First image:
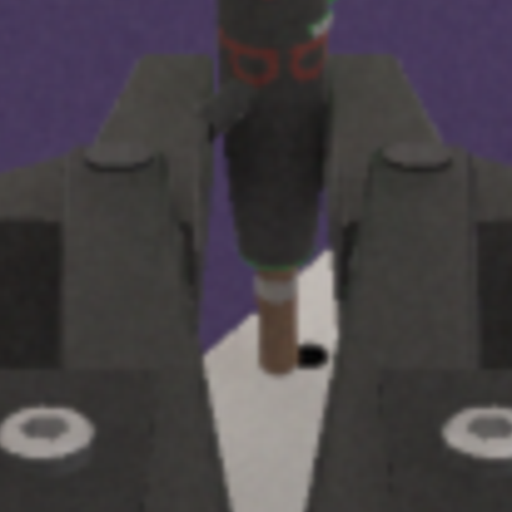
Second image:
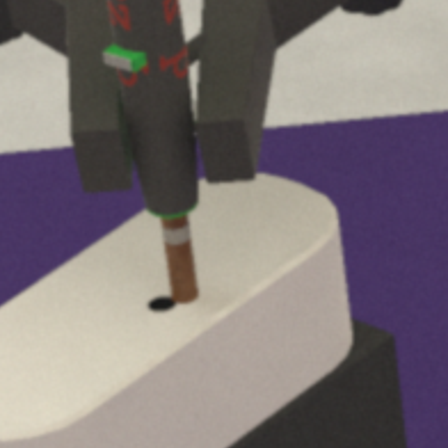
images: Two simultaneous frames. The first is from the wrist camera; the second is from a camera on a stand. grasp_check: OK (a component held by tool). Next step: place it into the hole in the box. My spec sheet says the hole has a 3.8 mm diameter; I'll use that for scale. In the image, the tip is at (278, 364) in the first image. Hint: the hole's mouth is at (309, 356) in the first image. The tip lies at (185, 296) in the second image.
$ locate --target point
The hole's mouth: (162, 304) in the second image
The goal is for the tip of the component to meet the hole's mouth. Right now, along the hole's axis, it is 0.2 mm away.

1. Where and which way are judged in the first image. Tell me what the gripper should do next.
Move the component 2.9 mm to the right and 1.2 mm away from the viewer. Then slide it straight in.
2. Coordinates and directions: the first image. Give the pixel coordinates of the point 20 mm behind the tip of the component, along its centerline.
(275, 189)
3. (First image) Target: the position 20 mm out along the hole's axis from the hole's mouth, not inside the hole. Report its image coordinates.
(309, 182)
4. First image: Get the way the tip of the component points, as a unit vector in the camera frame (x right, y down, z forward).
[0.02, 0.83, 0.56]
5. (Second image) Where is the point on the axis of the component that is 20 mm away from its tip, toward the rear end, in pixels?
(166, 162)
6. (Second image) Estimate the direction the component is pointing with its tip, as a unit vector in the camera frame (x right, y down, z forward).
[0.10, 0.87, 0.49]
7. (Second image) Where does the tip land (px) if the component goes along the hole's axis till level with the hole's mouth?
(185, 297)
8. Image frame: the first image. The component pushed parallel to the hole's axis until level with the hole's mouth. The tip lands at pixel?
(278, 365)
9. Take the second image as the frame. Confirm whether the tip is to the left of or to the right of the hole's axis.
Right
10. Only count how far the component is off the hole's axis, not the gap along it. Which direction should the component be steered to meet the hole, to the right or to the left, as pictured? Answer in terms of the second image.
It should be steered to the left.
